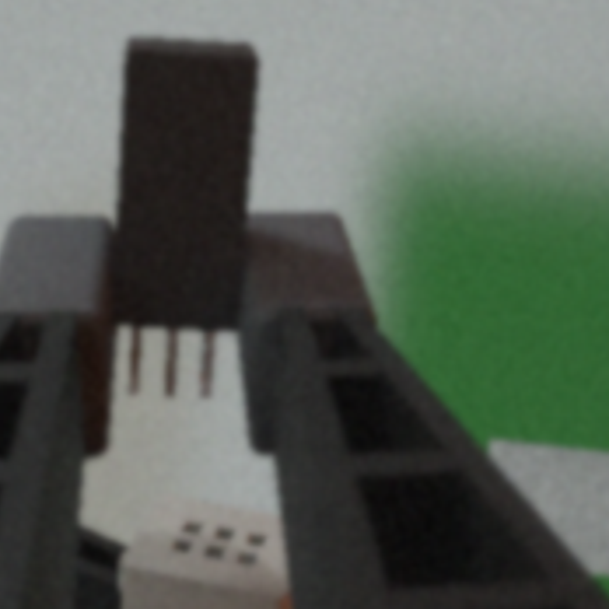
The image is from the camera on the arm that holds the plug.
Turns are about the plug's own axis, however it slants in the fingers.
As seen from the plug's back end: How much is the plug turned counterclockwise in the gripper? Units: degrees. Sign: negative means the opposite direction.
0
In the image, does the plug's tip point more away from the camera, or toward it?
Away
